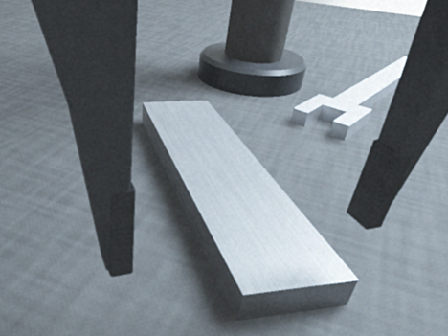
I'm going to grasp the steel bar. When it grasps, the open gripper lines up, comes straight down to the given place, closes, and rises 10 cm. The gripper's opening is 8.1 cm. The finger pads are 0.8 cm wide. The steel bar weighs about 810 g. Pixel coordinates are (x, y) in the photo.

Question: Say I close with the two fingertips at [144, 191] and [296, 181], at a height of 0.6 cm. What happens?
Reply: It's held firmly, and lifts cleanly.
